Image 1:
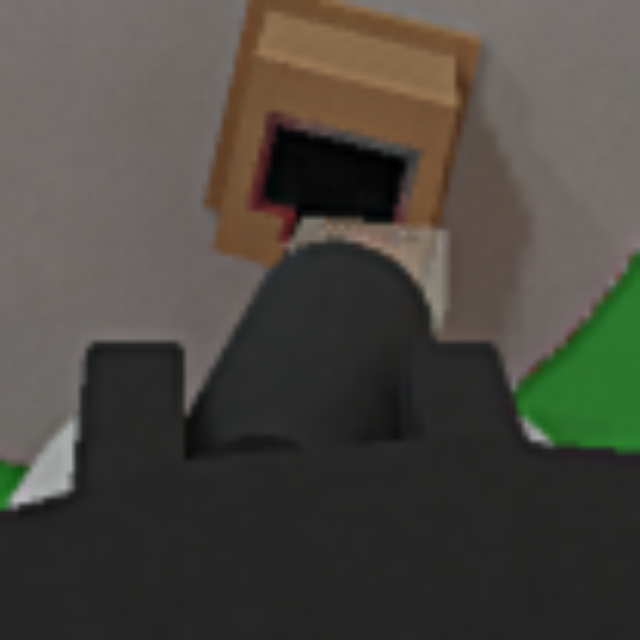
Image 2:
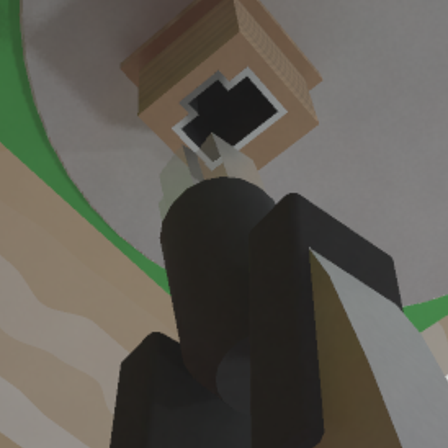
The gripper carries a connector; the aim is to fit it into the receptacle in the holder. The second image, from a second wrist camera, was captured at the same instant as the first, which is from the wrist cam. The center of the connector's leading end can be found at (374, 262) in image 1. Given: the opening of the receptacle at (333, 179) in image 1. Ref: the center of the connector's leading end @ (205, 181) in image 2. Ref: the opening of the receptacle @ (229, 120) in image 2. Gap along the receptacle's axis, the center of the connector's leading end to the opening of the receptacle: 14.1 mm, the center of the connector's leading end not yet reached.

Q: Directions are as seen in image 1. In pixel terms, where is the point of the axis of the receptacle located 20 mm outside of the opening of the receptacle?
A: (323, 261)
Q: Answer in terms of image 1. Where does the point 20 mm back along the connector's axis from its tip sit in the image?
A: (332, 357)
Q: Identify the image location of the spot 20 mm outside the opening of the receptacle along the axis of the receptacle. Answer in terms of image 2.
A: (239, 190)
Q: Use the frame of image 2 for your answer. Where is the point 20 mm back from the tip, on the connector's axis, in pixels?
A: (227, 251)
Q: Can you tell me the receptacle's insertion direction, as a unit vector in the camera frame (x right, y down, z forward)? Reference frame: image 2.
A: [-0.08, -0.58, 0.81]
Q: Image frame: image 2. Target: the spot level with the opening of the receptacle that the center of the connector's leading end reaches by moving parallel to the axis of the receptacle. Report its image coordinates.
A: (200, 132)
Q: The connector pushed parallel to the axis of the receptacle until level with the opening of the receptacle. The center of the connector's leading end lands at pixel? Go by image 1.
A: (378, 204)
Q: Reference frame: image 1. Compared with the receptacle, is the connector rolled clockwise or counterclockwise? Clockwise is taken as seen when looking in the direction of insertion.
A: Counterclockwise
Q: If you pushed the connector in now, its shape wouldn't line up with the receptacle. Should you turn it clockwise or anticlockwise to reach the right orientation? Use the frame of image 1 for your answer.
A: Turn it clockwise.
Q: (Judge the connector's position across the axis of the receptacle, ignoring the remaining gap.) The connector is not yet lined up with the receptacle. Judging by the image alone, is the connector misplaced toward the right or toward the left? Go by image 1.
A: Toward the right
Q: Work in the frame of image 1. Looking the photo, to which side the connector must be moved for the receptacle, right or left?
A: Left
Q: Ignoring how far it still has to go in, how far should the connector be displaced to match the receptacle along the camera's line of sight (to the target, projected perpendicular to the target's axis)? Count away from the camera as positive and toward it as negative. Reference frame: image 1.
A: -2 mm
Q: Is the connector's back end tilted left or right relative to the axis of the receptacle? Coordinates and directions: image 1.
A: Left
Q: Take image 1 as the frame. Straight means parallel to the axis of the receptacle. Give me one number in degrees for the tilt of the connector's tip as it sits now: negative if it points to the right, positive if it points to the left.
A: -7°
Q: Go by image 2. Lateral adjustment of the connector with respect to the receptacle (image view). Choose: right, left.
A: Right
